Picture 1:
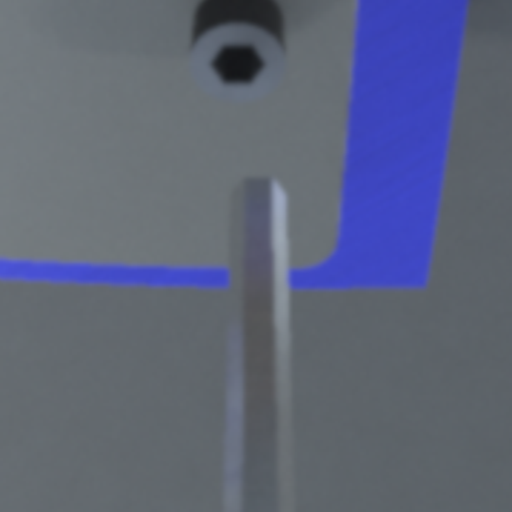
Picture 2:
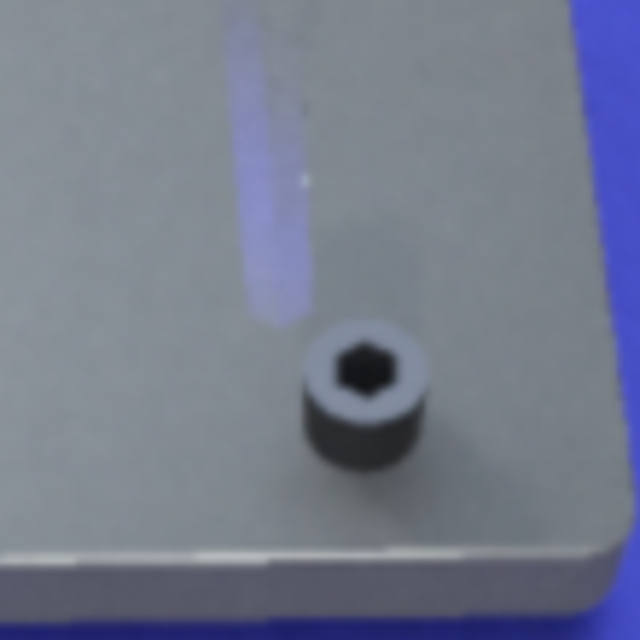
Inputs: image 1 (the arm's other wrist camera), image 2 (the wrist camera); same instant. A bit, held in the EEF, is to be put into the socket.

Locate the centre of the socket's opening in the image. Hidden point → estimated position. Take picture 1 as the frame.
(237,64)
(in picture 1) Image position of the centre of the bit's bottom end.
(257,192)
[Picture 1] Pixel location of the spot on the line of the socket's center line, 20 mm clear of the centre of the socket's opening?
(234,203)
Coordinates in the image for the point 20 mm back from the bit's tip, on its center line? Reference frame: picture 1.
(258,363)
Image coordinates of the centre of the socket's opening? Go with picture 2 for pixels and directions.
(366,369)
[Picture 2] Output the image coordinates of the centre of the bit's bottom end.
(280,301)
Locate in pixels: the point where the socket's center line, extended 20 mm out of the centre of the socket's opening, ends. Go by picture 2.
(378,194)
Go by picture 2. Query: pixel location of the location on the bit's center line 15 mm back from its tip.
(270,156)
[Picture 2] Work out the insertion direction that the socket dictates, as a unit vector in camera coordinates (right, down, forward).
[0.02, 0.51, 0.86]
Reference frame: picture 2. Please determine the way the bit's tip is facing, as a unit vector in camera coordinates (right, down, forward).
[0.06, 0.51, 0.86]
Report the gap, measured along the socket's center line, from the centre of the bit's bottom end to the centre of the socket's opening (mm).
11.2
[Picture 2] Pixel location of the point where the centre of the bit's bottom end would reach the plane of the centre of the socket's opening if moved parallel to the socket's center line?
(279,393)
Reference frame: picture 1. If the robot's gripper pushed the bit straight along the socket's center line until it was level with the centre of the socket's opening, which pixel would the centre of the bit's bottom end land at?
(257,117)
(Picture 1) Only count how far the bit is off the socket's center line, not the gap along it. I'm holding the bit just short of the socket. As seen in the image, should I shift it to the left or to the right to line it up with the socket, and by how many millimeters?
To the left, 2.0 mm
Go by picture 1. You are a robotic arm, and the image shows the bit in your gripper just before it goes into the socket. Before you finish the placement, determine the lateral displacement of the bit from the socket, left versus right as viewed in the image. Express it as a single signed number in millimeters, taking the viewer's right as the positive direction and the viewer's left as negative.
+2.0 mm
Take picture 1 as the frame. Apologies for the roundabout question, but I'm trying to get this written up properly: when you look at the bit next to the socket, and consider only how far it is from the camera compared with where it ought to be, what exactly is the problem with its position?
It's too far from the camera
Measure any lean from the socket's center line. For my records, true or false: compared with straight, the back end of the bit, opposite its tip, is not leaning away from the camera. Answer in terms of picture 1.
False
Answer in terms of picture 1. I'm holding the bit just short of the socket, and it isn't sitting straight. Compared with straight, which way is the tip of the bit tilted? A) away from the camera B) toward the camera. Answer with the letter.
B
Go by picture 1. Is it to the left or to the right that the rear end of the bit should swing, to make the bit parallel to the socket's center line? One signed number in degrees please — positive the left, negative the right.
0
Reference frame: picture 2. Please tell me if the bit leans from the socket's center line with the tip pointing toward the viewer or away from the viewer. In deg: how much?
0 degrees
